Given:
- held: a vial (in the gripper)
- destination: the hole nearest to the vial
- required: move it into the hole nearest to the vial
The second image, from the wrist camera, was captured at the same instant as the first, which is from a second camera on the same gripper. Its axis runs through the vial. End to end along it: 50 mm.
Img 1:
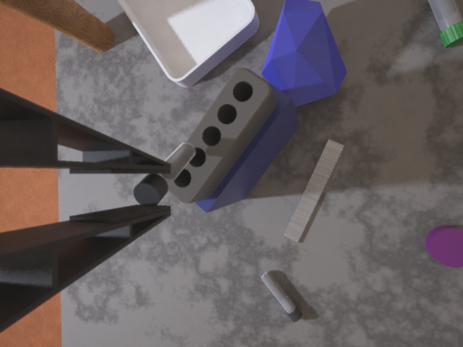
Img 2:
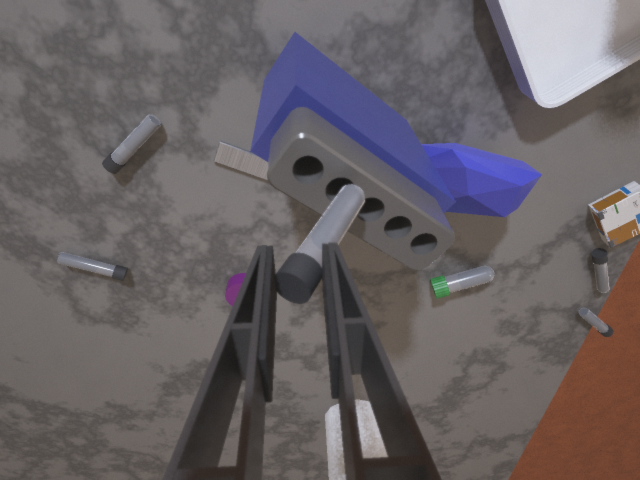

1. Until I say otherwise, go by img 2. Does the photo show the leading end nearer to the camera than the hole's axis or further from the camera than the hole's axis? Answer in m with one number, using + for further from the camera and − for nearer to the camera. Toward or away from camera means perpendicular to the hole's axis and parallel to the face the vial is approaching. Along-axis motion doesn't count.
-0.001

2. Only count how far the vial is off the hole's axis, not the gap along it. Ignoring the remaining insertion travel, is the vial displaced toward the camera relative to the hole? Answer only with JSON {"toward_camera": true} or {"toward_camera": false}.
{"toward_camera": true}

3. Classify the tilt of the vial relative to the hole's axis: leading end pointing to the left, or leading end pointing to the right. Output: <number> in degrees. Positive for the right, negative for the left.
26

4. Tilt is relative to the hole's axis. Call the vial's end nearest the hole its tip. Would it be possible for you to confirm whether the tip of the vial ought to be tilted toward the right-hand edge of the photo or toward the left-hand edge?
It ought to be tilted toward the left-hand edge.

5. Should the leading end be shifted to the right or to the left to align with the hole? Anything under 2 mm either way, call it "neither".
Left
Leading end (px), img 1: x=187, y=149
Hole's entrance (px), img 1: x=196, y=157
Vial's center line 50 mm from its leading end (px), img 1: x=146, y=195
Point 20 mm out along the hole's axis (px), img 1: x=181, y=155
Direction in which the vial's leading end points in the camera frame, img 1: [0.21, -0.45, 0.87]
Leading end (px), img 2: x=353, y=195
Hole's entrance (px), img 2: x=340, y=190
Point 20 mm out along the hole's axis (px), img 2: x=345, y=220
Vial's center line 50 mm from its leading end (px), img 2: x=291, y=287
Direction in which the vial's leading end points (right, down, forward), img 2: [0.40, -0.59, 0.70]
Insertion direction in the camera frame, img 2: [-0.05, -0.60, 0.80]
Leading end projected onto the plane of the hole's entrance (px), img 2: x=351, y=185
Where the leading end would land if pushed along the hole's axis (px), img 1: x=193, y=150
